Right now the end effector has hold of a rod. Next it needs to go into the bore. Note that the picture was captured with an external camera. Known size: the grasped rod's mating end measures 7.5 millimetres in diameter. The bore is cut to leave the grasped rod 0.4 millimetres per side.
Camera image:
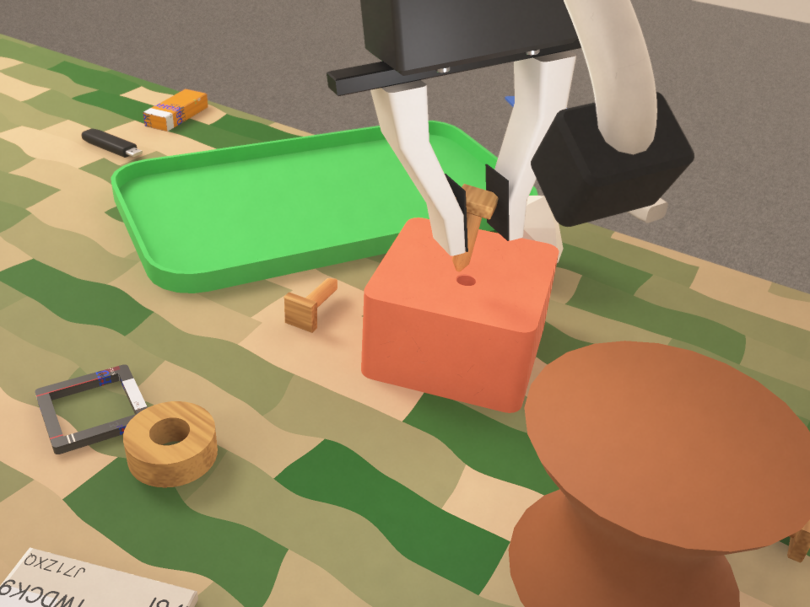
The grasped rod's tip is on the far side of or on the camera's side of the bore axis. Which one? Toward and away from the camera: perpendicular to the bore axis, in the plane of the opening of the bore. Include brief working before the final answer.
Bottom at (458, 270), bore at (466, 279)
Gap along the axis ≈ 10.0 mm
Pushed straight in, it lands at (456, 290)
Its miss has a component of 11.2 px towards the camera
Scale that way ≈ 1.29 px/mm
Offset = 11.2 / 1.29 = 8.7 mm
So: camera's side
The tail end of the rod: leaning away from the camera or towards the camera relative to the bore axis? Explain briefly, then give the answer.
Bottom at (458, 270)
30 mm back along its center line: (475, 206)
If it were straight, that would be at (465, 207)
The difference has a component of 2.3 px away from the camera
At about 1.19 px/mm, that's 2.3 / 1.19 = 1.9 mm
Its tail end leans asin(1.9 / 30) = 4° that way, so its bottom points towards the camera
So: away
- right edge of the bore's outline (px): (476, 281)
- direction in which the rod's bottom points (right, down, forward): [-0.19, 0.83, 0.53]
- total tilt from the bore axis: 8 degrees
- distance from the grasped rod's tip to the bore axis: 9.6 mm
